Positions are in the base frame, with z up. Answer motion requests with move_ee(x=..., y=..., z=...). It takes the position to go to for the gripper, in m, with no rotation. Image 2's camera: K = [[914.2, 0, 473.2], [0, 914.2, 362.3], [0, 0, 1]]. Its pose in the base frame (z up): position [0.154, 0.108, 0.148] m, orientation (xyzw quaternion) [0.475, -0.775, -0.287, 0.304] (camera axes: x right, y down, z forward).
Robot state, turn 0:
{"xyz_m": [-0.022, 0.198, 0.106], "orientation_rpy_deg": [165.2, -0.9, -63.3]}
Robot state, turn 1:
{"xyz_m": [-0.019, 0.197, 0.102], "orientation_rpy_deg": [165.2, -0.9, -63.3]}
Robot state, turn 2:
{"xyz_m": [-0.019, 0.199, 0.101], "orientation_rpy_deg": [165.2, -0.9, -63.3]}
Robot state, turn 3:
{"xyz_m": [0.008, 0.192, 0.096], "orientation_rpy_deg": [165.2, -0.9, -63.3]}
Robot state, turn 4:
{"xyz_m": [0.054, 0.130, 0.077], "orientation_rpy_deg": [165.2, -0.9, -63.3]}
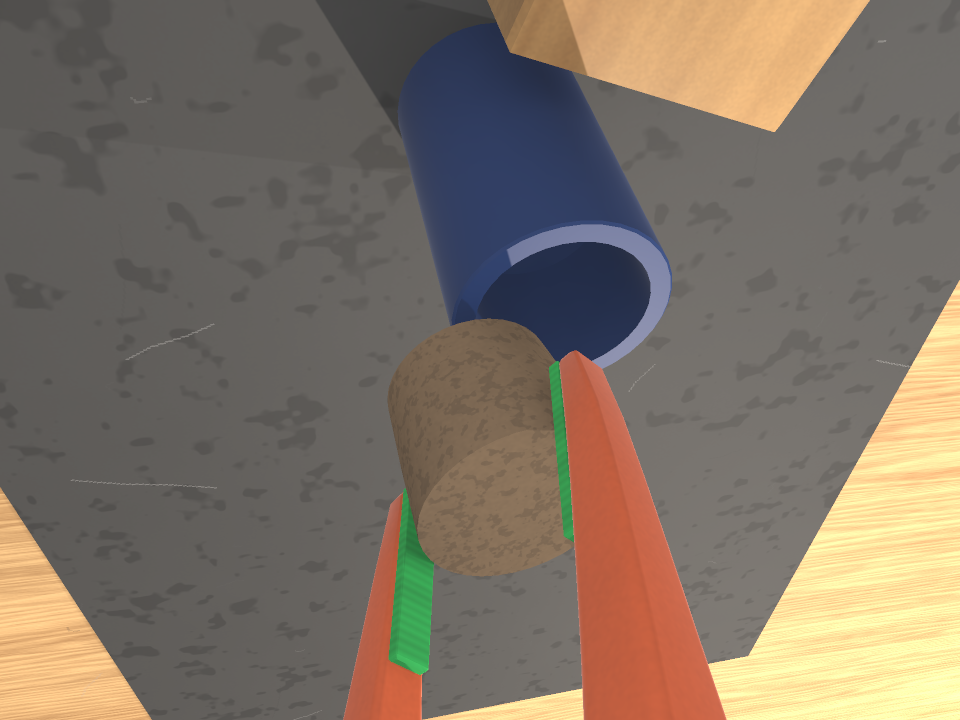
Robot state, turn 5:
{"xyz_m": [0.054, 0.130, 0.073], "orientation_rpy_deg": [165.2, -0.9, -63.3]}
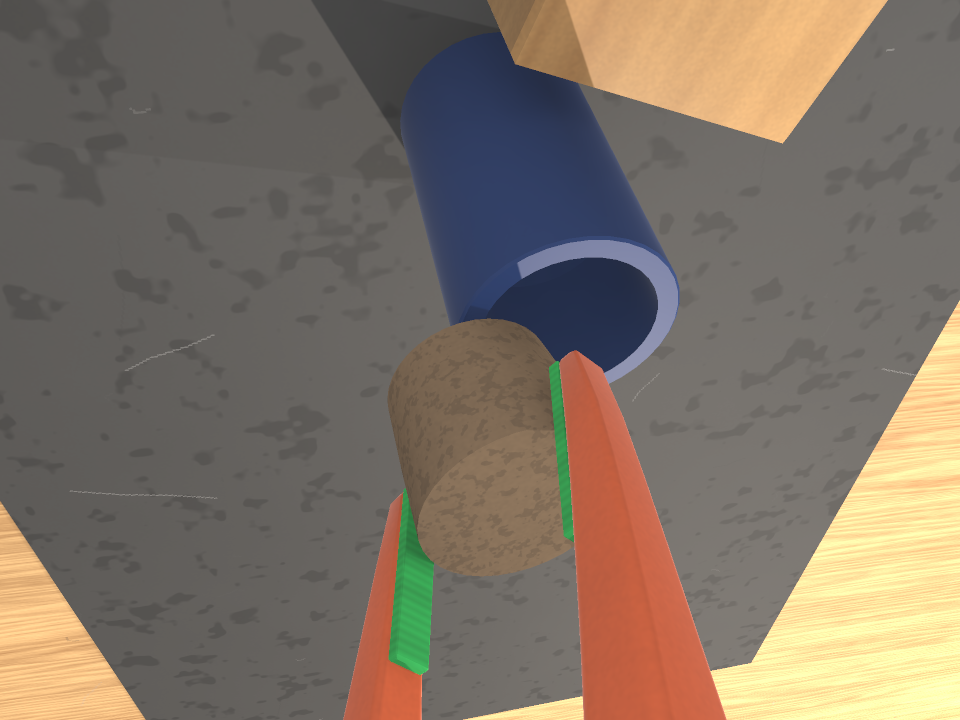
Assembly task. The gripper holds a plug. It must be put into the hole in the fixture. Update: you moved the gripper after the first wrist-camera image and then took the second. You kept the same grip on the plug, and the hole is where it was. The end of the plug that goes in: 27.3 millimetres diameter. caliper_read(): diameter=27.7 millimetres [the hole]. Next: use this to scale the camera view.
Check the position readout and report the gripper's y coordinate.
0.130

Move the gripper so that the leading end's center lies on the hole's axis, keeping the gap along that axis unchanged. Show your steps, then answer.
Now at [0.054, 0.130, 0.073]
Move by [-0.001, -0.017, 0.000]
x: 0.054 - 0.001 = 0.053
y: 0.130 - 0.017 = 0.113
z: 0.073 + 0.000 = 0.073
Answer: move_ee(x=0.053, y=0.113, z=0.073)

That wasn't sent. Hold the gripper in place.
move_ee(x=0.054, y=0.130, z=0.073)

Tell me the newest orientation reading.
[165.2, -0.9, -63.3]
